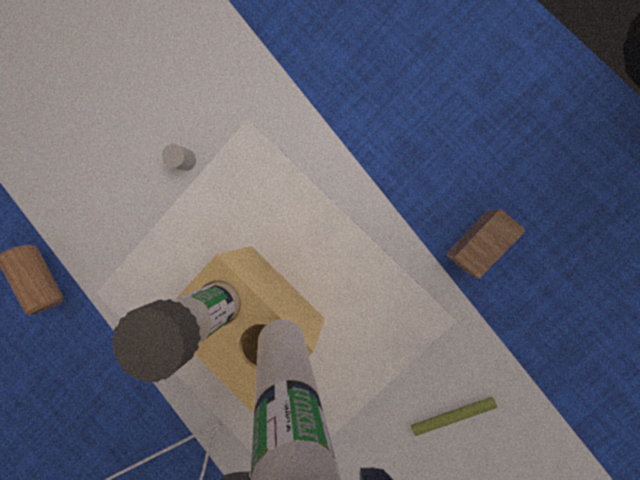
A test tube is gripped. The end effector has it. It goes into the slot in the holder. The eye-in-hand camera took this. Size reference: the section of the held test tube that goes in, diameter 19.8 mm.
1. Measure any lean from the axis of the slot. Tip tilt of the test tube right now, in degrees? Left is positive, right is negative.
+16°
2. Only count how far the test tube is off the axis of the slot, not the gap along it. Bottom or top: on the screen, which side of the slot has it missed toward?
top
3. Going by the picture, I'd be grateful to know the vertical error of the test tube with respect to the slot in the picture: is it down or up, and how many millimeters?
Up, 8 mm
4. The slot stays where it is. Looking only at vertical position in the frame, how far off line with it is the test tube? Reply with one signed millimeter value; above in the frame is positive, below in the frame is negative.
+8 mm
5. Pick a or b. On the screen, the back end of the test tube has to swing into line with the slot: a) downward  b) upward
b
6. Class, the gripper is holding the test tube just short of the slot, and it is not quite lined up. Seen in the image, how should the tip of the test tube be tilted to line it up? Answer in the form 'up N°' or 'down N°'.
down 5°
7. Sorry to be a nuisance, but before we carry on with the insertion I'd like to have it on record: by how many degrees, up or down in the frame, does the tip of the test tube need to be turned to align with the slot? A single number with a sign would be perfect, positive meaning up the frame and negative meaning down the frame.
-5°
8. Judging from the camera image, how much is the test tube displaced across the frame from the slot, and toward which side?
12 mm toward the right
